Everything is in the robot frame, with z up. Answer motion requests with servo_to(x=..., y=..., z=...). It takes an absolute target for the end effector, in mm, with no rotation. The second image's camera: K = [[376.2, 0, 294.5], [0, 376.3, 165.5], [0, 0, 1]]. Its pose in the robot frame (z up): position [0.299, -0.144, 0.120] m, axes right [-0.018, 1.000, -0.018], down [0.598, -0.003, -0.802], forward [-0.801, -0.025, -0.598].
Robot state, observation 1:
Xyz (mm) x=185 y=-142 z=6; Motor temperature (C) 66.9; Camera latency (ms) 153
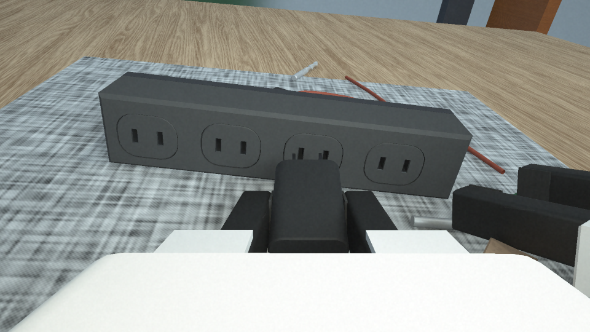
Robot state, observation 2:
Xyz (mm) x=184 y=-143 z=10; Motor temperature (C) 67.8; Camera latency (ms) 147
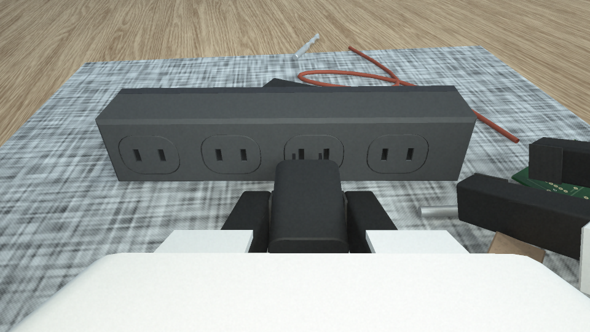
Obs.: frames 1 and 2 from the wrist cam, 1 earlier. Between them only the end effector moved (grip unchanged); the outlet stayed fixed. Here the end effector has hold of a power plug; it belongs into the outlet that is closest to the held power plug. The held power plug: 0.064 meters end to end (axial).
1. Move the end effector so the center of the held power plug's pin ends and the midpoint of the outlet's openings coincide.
servo_to(x=177, y=-140, z=7)

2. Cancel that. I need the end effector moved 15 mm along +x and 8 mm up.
servo_to(x=199, y=-143, z=18)

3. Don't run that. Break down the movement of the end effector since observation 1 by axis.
x=-1 y=-1 z=4
